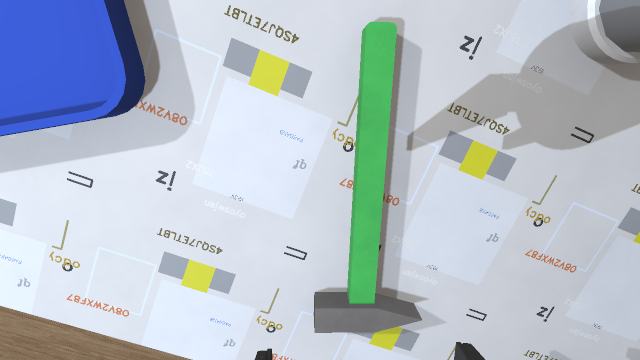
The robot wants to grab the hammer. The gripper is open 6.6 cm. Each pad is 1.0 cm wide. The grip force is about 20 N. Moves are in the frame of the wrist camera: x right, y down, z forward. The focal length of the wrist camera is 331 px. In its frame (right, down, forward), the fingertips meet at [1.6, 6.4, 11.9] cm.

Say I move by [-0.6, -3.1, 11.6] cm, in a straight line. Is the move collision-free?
Yes.

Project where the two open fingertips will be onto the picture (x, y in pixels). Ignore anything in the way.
[288, 227] and [380, 225]
